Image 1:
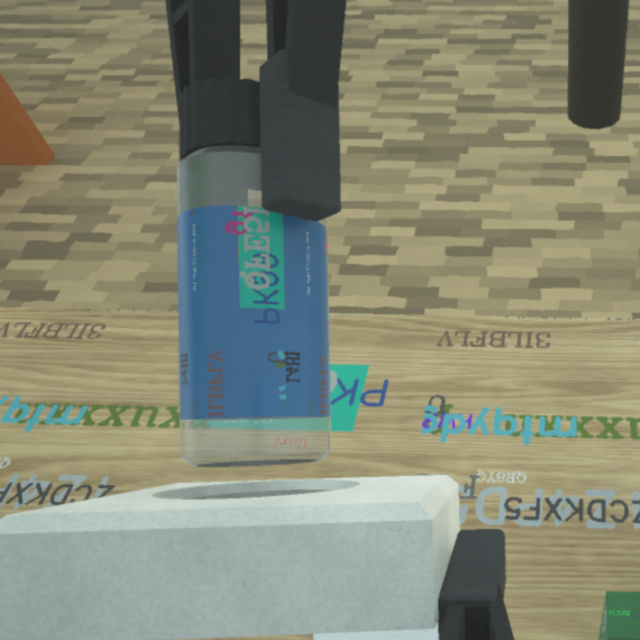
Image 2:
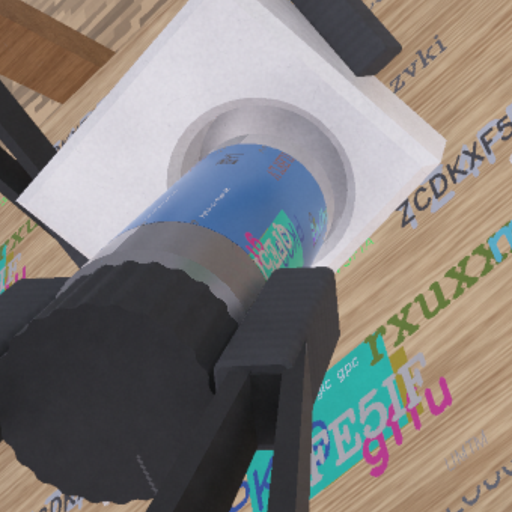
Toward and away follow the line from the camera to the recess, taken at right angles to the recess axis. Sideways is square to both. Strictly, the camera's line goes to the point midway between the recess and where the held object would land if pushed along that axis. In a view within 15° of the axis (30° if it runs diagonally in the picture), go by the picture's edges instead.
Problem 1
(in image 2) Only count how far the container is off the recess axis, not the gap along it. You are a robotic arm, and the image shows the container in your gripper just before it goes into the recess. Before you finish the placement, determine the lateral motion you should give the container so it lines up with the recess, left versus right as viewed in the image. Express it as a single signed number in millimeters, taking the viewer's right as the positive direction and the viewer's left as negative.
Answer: -2 mm

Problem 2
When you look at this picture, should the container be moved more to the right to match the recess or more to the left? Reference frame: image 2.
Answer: left
